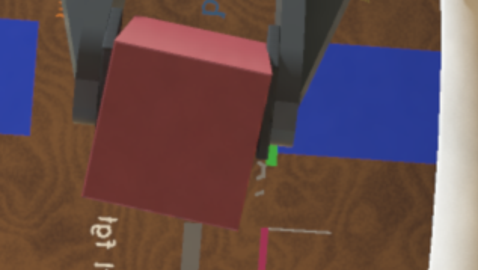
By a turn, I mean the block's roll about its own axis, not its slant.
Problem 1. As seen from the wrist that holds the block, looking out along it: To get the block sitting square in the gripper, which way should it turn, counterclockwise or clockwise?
clockwise

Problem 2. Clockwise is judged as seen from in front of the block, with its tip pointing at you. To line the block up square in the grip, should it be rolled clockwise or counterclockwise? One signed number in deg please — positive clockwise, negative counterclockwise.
-6.0

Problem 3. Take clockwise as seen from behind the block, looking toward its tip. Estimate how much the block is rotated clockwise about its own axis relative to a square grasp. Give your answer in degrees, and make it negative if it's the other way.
-6.0

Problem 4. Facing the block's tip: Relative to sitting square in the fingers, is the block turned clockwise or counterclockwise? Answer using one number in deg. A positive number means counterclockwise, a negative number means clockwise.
-6.0
